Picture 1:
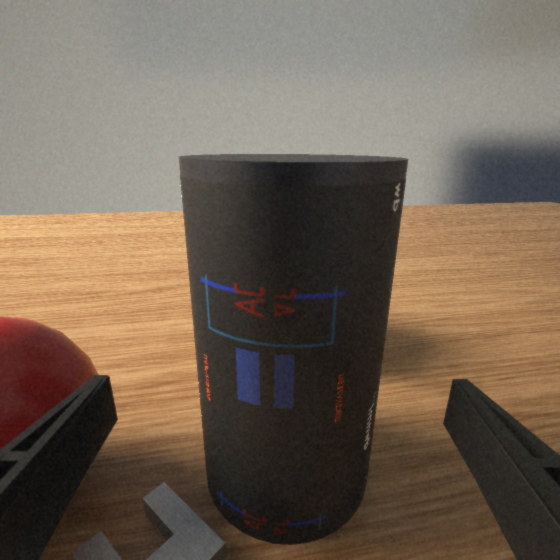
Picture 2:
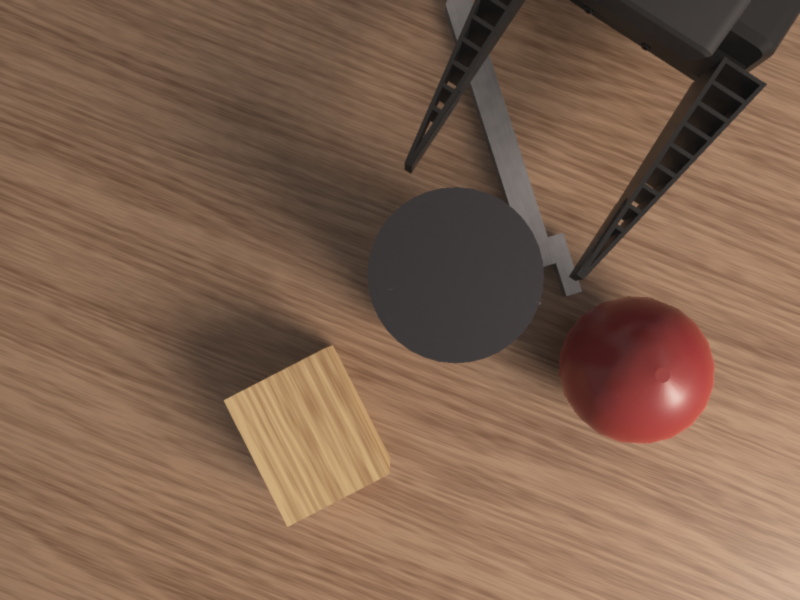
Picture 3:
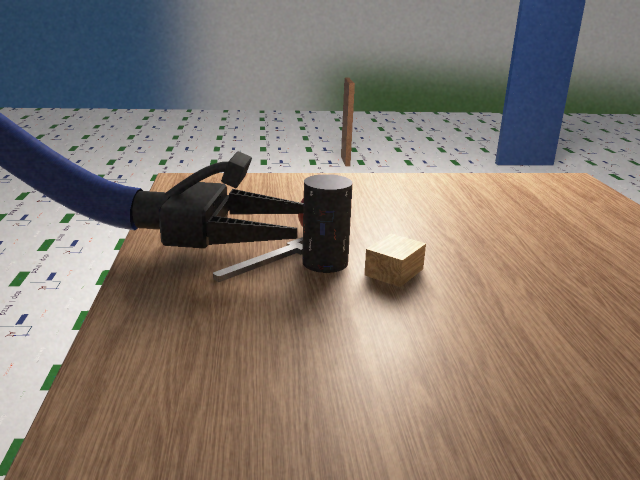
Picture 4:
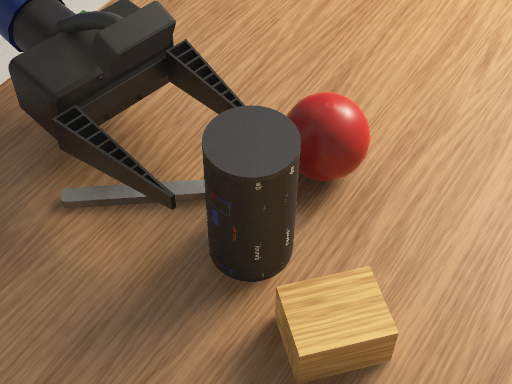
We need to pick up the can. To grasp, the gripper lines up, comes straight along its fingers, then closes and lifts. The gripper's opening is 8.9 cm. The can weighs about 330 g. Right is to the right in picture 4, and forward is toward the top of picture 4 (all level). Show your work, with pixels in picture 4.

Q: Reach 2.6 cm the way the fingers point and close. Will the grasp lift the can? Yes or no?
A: Open fingertips: (199, 221) and (287, 156)
Their height above the table: 6.2 cm
Way in: clear.
The fingers overlap it by 2.4 cm from their tips.
Width at the pads: 6.2 cm
Once gripped, the pads press on it about 15° from head-on.
Weight: about 330 g
Center of mass: (251, 197)
The pads can hold that.
Answer: Yes
